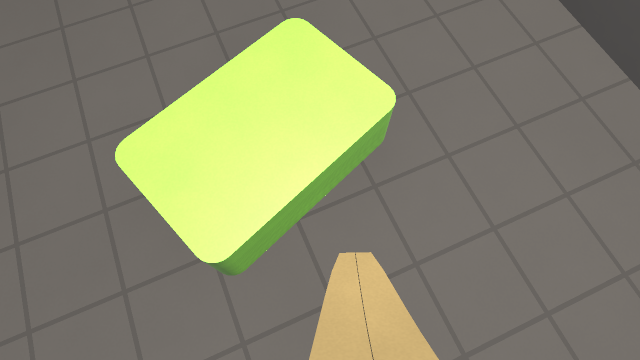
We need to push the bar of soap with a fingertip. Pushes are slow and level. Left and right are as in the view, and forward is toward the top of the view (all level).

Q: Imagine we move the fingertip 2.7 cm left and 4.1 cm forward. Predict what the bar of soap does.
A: It slides along with almost no turn.

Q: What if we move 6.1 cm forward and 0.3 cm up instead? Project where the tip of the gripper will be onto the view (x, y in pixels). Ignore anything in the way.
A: [349, 95]
